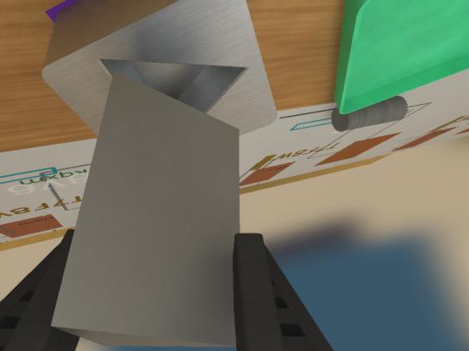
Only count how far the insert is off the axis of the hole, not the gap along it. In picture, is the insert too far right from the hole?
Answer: No

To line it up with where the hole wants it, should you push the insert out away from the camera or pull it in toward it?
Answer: Push out

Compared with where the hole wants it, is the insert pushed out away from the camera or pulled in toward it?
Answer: Pulled in

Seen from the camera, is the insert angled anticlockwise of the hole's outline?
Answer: No

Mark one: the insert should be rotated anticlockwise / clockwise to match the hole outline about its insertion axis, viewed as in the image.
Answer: anticlockwise

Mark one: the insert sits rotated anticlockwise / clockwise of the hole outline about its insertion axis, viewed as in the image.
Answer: clockwise

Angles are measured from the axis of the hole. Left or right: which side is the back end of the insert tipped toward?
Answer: Left

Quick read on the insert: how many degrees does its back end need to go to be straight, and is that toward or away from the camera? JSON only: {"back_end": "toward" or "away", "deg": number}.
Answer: {"back_end": "toward", "deg": 6.7}

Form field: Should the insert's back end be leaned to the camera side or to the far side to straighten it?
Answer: The back end should be leaned 6.7° to the camera side.
